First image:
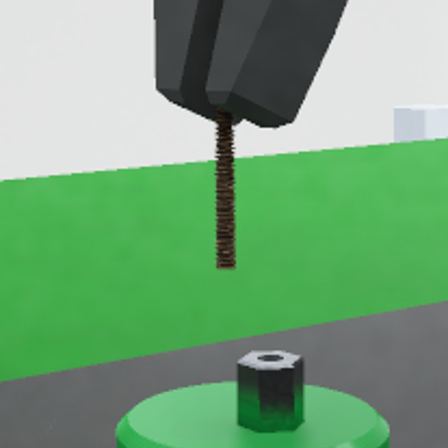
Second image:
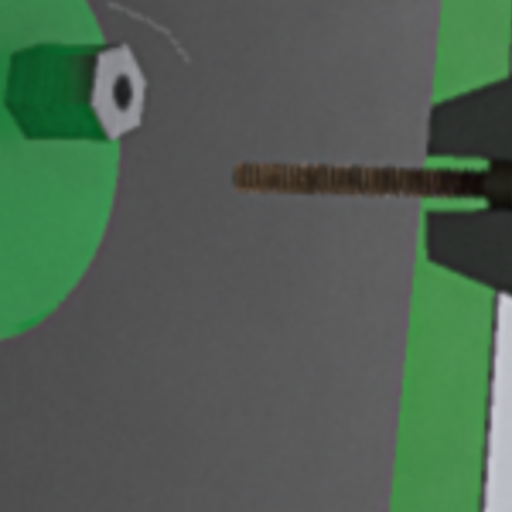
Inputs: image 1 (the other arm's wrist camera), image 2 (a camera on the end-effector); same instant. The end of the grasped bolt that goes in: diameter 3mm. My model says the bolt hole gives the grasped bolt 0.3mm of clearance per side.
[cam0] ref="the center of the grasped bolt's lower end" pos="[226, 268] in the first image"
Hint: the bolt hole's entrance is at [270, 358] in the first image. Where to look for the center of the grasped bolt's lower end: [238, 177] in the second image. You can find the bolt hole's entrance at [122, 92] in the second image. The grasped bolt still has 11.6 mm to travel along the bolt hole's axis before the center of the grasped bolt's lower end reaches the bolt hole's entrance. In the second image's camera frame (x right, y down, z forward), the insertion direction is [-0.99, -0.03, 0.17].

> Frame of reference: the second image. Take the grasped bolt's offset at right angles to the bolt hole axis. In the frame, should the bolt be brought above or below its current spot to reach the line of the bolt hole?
Above
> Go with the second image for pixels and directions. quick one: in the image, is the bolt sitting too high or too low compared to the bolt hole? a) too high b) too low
b
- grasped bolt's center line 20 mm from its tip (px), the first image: [224, 124]
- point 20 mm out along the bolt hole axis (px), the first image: [270, 213]
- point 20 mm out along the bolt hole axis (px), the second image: [327, 96]
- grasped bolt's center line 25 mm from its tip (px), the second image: [504, 185]
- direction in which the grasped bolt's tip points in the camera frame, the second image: [-0.99, -0.03, 0.17]
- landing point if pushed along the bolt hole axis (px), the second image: [121, 173]
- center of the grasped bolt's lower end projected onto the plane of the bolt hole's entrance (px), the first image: [226, 350]
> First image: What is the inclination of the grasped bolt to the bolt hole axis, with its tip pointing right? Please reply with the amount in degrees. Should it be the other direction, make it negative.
0
